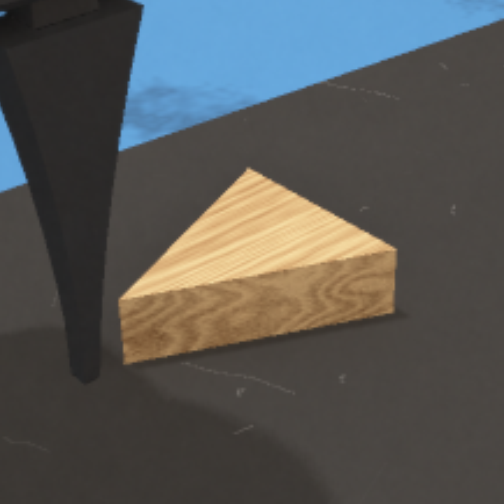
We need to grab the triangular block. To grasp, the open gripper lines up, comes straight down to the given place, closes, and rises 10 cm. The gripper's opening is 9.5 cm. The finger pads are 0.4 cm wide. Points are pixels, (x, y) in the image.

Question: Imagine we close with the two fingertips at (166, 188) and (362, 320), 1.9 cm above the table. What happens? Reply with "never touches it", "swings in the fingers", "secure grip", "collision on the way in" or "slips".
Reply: secure grip
